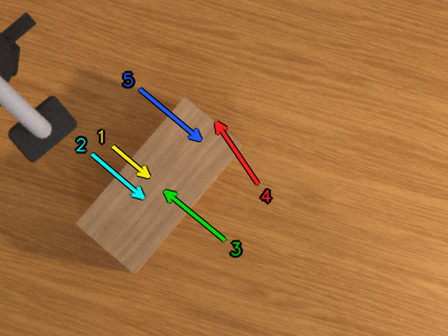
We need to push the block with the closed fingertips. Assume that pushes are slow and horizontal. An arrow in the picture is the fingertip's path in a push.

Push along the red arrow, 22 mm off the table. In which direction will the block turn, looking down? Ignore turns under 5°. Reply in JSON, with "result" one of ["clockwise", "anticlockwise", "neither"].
{"result": "anticlockwise"}
